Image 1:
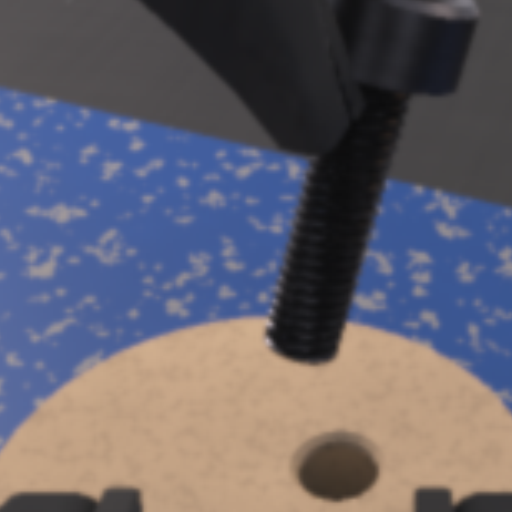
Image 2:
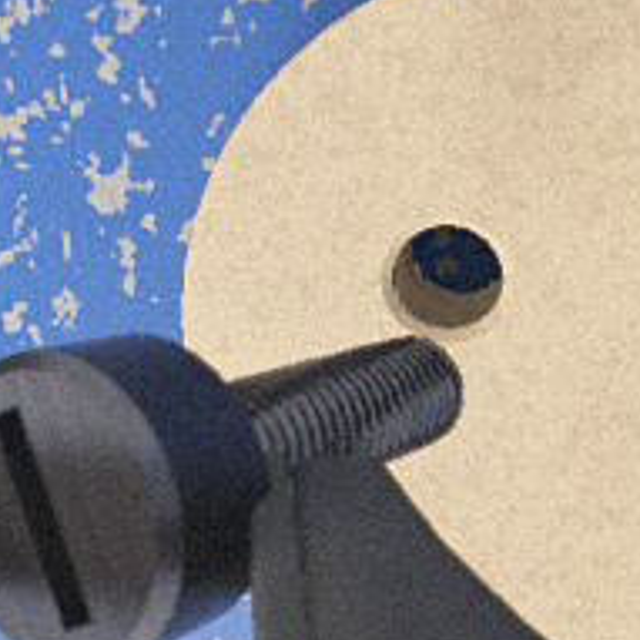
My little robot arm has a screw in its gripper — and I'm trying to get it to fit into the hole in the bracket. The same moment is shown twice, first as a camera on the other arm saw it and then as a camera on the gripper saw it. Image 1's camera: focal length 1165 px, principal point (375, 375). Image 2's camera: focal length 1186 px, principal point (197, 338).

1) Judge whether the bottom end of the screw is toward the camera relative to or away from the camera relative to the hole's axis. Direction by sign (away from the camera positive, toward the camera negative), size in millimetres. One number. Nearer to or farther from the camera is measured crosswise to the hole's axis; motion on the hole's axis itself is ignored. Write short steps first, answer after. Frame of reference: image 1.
Image 1: leading end at (300, 346), hole at (337, 465)
Image 2: leading end at (414, 389), hole at (446, 281)
Let g be the gap along the axis, d the offset away from image 1's camera, and s the offset to the right in image 1
s ≈ -3.9 mm
In image 1 it looks 15.3 mm out along the axis: 0.68 g + 0.73 d + 0.01 s = 15.3
In image 2 it looks 1.3 mm across the axis (right is positive): -0.6 d - 0.8 s = 1.3
Solving: g = 19.3 mm, d = 3.0 mm
So: 3.0
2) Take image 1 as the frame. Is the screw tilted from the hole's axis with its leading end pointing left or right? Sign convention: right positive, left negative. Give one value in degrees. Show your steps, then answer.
Leading end at (300, 346)
30 mm back along its center line: (360, 121)
If it were straight, that would be at (284, 139)
The difference has a component of 78.6 px right
At about 8.95 px/mm, that's 78.6 / 8.95 = 8.8 mm
Its back end leans asin(8.8 / 30) = 17° that way, so its leading end points left
So: -17
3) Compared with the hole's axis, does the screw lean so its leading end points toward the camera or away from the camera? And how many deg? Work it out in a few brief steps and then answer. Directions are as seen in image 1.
If it were straight, the screw would be seen about 49° from end-on
It's seen about 63° from end-on
Its back end leans 63 - 49 = 14° away from the camera, so its leading end points toward the camera
So: toward, 14°
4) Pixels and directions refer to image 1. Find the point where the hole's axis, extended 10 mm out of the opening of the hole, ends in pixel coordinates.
(335, 413)
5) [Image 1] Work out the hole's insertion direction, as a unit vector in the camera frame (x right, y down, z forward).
[0.01, 0.73, 0.68]
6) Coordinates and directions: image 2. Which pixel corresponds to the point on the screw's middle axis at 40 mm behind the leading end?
(111, 494)
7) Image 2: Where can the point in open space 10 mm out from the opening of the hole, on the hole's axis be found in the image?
(434, 307)
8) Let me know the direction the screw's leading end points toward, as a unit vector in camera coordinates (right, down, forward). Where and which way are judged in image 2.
[0.60, -0.12, 0.79]
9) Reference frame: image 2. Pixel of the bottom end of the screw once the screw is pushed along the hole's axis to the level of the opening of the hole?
(440, 326)
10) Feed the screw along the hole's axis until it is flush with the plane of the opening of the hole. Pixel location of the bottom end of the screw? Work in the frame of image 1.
(308, 451)
